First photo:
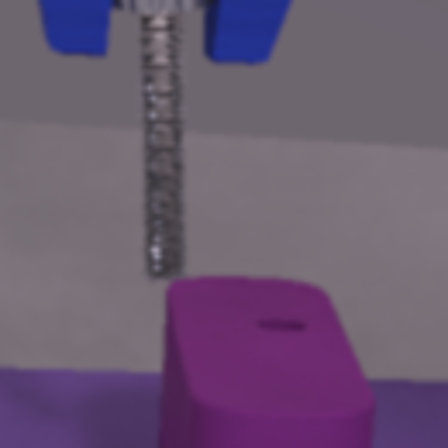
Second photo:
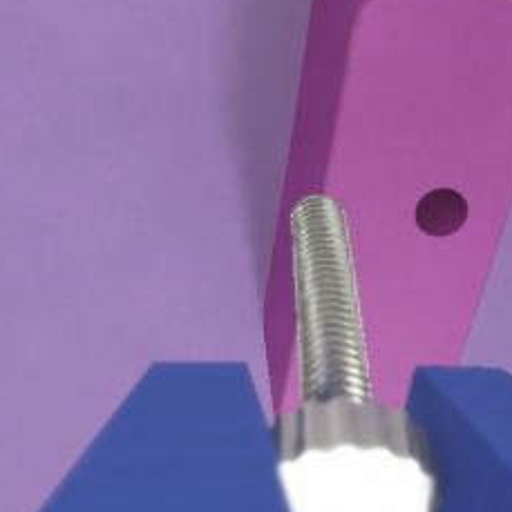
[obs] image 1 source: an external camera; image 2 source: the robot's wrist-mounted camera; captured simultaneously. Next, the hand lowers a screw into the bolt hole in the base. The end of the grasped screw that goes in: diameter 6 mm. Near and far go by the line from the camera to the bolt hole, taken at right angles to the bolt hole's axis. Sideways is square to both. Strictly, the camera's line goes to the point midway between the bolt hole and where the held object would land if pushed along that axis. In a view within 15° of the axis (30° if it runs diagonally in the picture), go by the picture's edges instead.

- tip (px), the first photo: (164, 275)
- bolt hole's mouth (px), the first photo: (281, 325)
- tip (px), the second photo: (318, 216)
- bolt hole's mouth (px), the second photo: (441, 212)
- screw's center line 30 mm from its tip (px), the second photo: (336, 404)
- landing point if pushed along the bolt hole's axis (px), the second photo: (310, 191)
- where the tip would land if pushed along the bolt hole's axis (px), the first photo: (162, 320)
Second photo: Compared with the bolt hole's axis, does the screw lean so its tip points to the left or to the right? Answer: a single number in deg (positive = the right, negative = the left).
+5
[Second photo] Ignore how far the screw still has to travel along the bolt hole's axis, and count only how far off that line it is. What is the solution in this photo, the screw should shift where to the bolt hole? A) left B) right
B
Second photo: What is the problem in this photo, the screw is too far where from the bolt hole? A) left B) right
A
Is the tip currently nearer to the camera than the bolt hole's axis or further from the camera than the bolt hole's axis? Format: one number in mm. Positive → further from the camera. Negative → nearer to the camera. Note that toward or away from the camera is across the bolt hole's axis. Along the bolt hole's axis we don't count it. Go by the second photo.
-9
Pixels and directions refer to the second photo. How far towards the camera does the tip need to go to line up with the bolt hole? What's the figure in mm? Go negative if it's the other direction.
-9
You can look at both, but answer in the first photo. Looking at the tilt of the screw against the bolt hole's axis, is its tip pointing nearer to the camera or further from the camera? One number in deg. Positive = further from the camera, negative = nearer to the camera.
+4
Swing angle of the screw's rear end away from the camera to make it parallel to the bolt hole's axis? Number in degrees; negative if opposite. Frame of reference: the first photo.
+4
